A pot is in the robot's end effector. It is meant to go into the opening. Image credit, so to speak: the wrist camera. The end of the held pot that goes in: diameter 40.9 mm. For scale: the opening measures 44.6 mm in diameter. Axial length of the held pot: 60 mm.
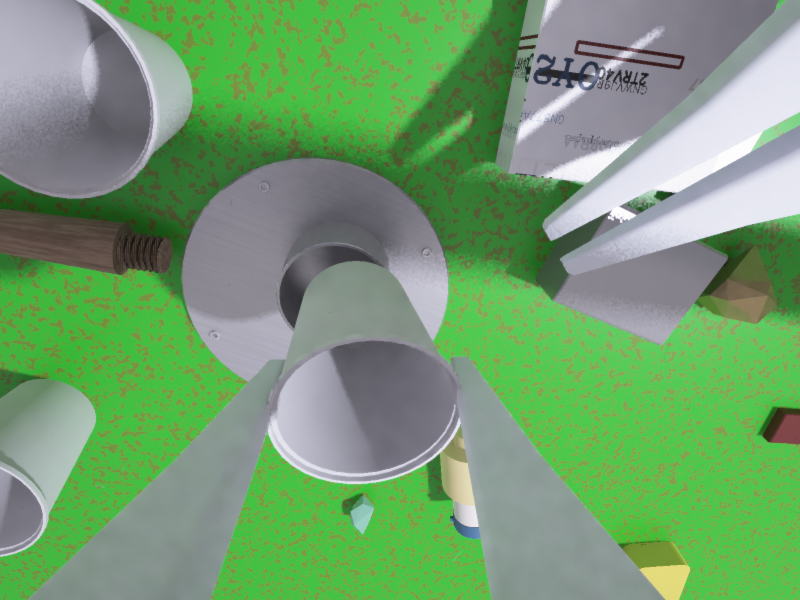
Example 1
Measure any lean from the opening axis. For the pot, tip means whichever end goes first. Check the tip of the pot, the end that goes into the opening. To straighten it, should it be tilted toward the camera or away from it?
Away from it
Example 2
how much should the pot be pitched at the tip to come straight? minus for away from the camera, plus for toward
-5°
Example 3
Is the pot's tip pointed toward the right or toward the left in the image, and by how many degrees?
Toward the left, 4°
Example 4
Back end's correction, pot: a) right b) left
b
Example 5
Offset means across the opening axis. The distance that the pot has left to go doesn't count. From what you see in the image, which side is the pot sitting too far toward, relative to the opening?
The right
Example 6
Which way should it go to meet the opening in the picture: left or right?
Left
